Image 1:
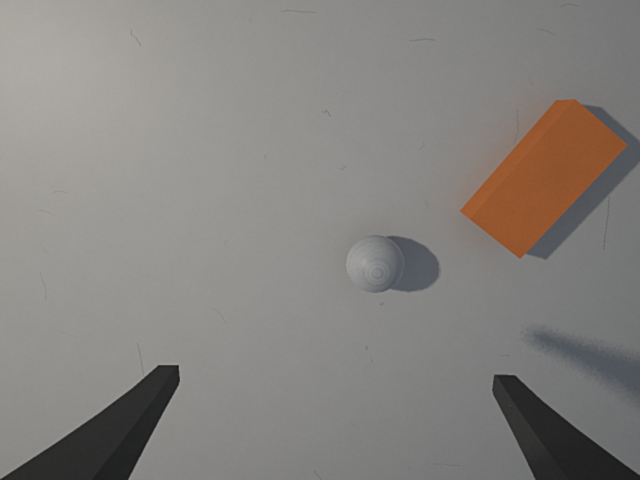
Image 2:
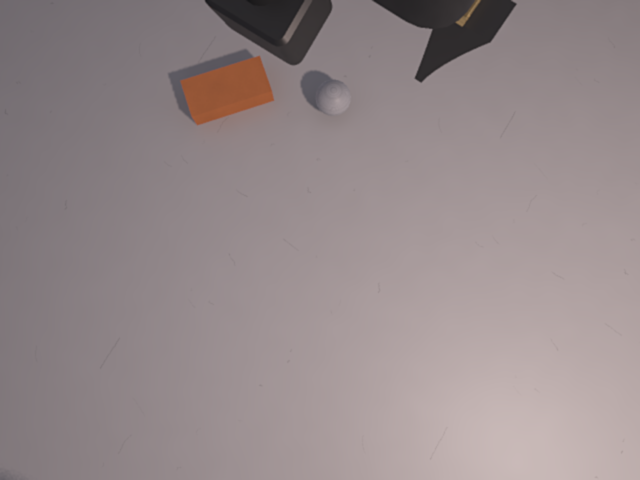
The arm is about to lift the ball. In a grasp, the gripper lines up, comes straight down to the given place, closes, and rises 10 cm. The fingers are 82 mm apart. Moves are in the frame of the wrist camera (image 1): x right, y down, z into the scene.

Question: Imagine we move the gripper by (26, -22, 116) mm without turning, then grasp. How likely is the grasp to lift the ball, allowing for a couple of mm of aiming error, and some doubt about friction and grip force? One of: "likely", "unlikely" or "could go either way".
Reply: likely

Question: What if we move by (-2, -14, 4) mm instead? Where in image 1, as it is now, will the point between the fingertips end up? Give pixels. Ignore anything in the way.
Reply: (326, 320)
